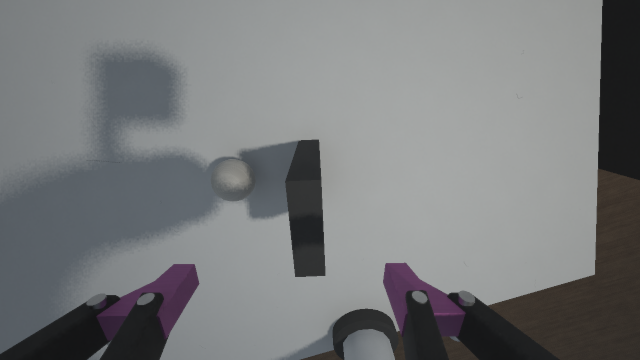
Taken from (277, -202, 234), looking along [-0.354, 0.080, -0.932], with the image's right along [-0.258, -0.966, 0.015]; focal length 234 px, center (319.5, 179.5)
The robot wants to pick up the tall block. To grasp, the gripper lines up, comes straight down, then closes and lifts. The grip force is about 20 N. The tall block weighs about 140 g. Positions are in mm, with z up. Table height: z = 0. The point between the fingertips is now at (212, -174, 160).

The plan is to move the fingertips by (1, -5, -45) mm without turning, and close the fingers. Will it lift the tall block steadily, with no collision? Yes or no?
No

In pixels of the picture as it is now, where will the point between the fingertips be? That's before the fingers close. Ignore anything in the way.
(307, 213)

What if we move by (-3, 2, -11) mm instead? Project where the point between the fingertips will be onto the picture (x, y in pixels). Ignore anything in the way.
(292, 261)

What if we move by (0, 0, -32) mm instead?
(297, 229)

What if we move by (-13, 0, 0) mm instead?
(300, 296)
